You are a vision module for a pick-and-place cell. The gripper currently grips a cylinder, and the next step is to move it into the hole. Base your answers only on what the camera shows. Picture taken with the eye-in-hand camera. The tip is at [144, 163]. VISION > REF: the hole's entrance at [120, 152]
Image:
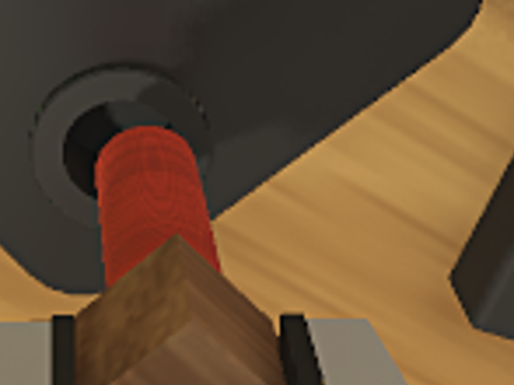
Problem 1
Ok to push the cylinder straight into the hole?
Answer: No. Move the cylinder 3.0 mm left and 2.4 mm away from the camera. Then slide it straight in.
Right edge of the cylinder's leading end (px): [180, 159]
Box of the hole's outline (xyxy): [62, 100, 178, 203]
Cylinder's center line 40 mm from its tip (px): [177, 359]
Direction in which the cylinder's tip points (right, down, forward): [-0.02, -0.38, 0.92]
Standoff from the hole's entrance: 7.9 mm
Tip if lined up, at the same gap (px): [123, 182]
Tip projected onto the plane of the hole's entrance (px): [141, 135]
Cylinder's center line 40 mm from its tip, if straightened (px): [168, 358]
